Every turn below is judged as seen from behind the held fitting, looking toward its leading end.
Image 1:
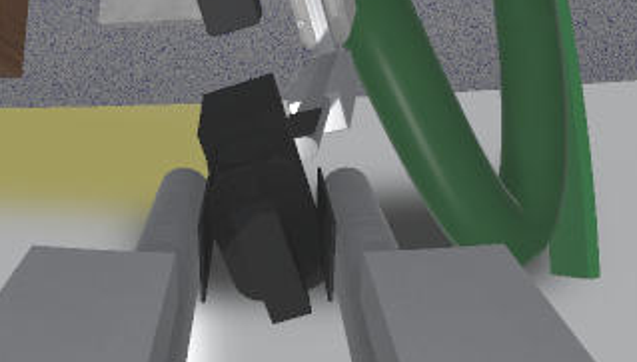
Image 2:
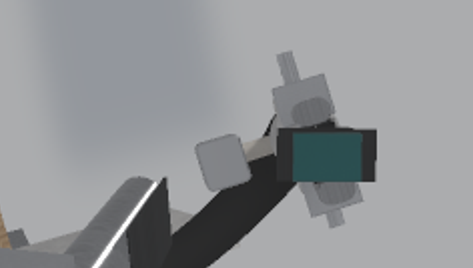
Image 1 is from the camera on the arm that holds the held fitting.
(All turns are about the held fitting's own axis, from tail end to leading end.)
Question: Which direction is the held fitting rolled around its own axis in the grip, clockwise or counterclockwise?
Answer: Counterclockwise
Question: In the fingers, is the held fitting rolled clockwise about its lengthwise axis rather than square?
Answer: No
